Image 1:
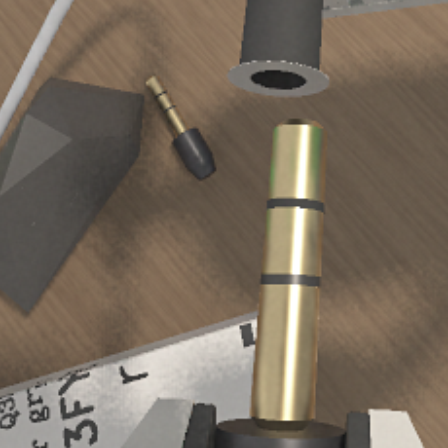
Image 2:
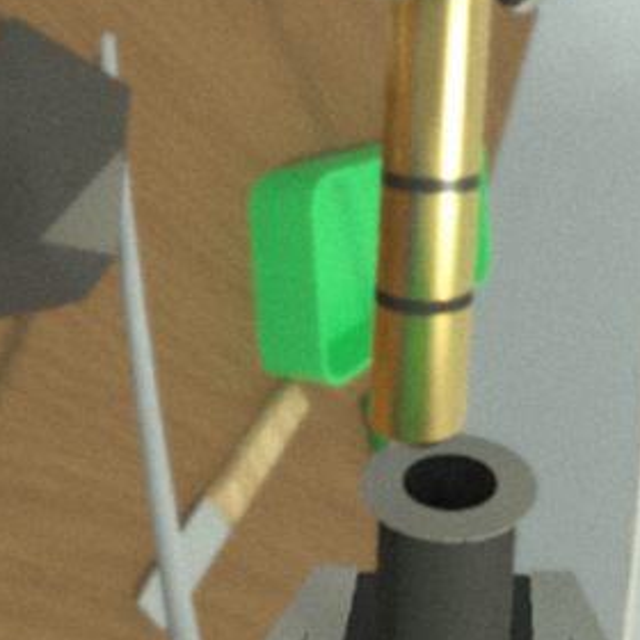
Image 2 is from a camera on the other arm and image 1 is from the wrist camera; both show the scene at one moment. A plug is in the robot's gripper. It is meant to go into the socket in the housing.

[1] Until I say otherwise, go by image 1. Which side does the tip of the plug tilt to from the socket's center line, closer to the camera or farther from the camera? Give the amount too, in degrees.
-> 0°

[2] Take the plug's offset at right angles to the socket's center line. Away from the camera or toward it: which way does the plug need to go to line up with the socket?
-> toward

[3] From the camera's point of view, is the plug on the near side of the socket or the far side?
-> The far side.
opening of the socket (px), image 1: (278,79)
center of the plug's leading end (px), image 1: (300,123)
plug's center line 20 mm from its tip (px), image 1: (288,312)
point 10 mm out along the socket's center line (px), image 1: (271,164)
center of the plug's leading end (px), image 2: (416,429)
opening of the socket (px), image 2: (450,481)
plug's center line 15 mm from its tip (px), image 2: (428,206)
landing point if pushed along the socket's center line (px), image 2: (412,499)
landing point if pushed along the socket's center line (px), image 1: (303,84)
